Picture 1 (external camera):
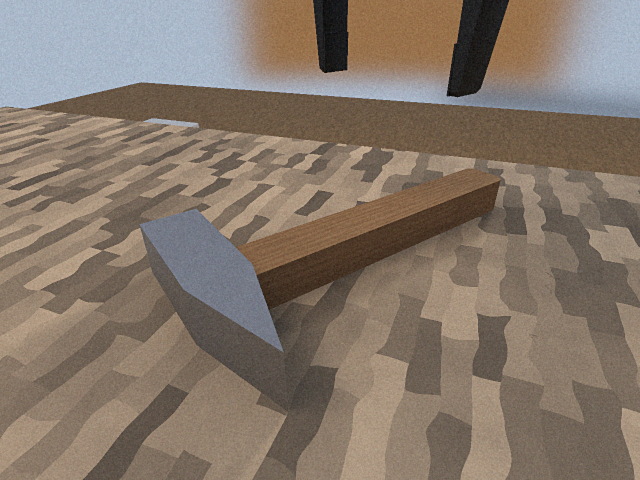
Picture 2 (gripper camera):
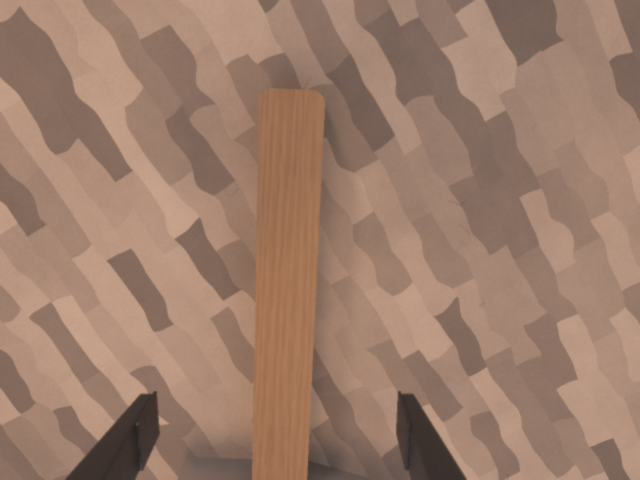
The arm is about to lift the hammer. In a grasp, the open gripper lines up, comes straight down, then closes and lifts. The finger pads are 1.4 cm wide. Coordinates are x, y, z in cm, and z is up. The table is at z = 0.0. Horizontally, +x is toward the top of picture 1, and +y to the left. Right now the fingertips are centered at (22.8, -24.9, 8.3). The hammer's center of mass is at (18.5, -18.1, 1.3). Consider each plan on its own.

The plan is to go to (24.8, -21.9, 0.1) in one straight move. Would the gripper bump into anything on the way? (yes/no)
yes

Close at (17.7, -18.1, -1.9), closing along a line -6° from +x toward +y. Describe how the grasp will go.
A finger hits the table on the way in.
